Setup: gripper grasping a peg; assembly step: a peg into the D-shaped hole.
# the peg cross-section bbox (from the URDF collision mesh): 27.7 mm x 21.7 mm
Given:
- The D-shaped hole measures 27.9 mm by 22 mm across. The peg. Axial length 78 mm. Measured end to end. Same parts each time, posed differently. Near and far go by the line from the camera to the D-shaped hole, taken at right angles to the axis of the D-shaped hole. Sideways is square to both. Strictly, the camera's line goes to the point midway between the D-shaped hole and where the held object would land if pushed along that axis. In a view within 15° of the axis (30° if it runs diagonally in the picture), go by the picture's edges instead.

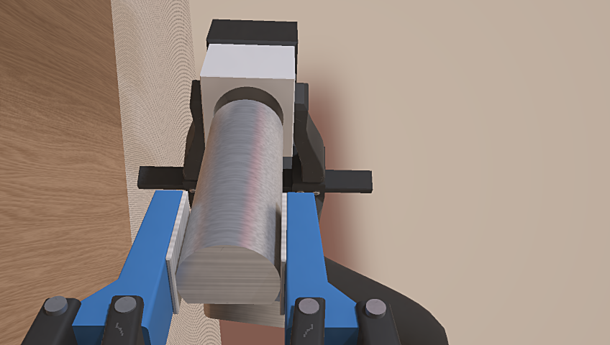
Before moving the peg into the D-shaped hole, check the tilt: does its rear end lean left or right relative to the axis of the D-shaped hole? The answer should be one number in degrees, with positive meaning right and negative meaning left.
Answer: 0
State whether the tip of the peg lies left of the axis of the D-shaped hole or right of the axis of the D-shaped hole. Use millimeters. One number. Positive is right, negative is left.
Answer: 0.0
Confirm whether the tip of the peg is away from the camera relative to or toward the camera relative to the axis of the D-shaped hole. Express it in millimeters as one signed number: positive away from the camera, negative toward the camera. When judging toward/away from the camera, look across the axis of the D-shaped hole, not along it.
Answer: 0.0

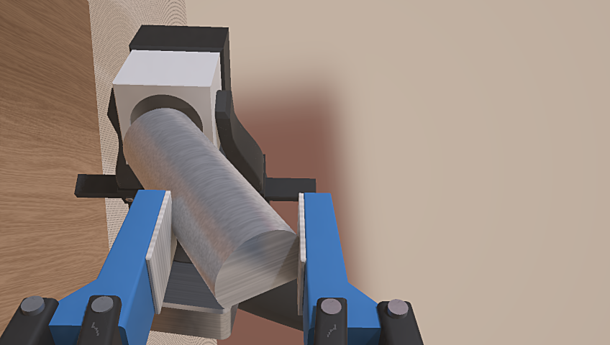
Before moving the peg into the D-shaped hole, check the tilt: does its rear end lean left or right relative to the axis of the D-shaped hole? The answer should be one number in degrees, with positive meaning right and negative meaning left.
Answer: 28
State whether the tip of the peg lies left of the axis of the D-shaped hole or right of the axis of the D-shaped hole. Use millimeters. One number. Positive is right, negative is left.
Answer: -0.1
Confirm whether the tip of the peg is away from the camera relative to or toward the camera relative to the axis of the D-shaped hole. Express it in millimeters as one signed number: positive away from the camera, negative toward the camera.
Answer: 0.1

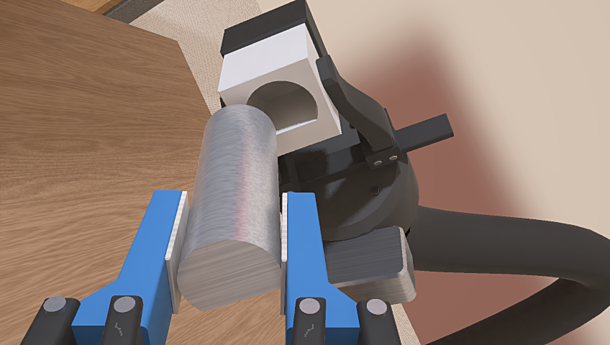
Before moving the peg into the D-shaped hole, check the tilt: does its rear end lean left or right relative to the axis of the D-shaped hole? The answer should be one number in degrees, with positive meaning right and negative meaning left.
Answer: 1
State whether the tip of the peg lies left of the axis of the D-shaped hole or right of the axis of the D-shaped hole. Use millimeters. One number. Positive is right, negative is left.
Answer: -15.2
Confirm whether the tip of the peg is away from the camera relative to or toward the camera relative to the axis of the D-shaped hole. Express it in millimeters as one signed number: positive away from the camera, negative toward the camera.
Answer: 9.1

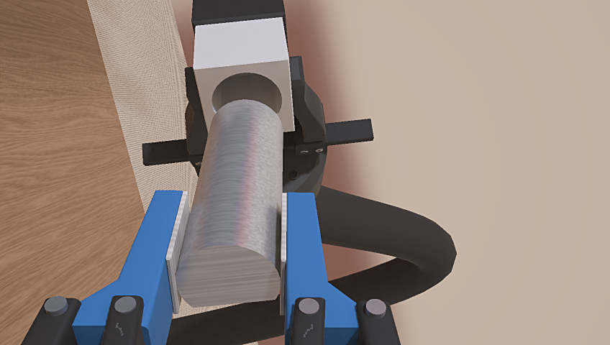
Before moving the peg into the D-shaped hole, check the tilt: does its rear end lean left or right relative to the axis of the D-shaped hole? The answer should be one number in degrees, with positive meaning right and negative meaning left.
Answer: -5
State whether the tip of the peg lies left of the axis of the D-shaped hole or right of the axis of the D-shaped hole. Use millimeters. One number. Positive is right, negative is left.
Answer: -0.8
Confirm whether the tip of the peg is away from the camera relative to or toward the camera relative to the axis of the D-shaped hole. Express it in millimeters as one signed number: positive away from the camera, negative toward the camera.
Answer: 2.7

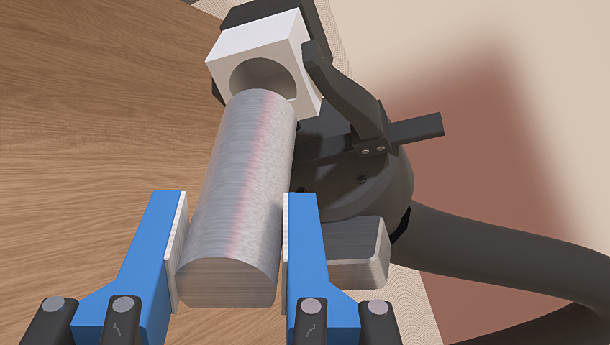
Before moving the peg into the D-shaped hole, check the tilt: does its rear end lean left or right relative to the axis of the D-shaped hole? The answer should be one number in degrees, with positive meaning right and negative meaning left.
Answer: 4
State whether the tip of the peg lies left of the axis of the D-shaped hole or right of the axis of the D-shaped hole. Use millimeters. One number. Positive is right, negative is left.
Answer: 3.1
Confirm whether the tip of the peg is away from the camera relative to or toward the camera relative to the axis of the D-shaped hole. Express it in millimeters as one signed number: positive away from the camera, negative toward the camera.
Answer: 0.2

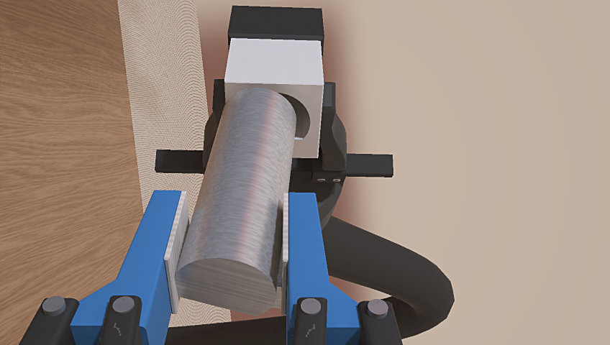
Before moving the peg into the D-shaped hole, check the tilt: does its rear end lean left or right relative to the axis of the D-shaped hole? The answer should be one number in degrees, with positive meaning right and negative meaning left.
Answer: -4
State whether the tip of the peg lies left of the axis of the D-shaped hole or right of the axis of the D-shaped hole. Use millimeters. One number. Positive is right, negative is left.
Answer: -5.5
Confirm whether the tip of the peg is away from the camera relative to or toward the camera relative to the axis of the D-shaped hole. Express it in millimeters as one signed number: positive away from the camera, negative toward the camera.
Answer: -3.5

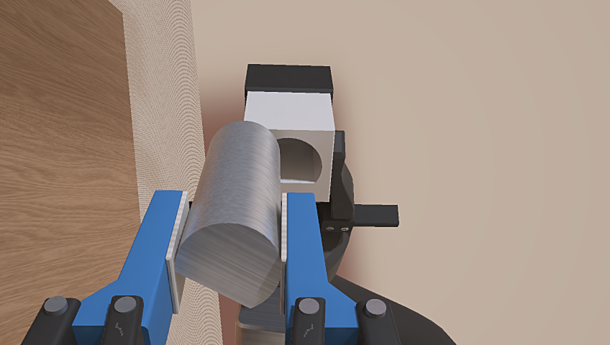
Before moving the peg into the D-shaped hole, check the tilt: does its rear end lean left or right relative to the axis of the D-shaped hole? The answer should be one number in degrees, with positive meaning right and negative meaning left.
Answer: 0
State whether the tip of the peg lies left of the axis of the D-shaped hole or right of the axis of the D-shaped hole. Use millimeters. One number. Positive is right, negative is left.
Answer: -17.6
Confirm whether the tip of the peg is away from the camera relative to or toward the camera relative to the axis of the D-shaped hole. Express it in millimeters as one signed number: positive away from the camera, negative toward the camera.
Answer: -8.5

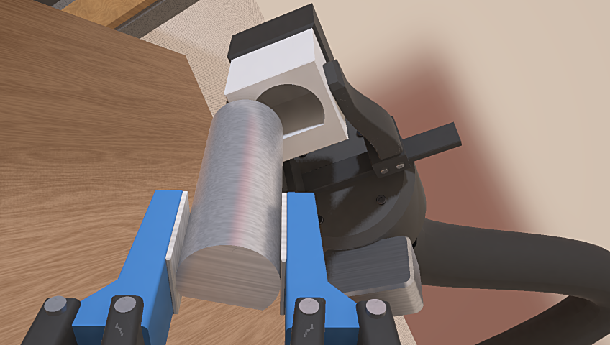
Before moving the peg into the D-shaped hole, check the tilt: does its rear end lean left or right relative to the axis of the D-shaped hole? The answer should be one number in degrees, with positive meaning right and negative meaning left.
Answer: 0
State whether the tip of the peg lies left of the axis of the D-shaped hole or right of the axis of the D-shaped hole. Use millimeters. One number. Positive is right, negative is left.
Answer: -15.2
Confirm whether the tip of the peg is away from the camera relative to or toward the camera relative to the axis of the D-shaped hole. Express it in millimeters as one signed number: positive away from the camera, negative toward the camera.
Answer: 6.7
